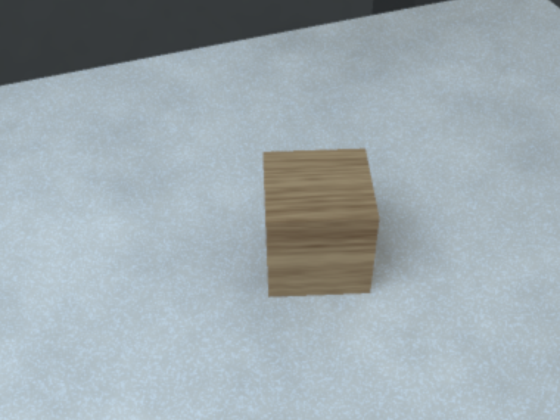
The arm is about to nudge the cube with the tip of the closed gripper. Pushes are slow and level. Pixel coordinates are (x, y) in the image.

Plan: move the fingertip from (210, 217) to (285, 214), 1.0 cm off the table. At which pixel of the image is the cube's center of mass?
(316, 222)

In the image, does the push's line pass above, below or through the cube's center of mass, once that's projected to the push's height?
Above it

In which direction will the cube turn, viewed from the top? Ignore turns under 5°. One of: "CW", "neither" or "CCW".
CW
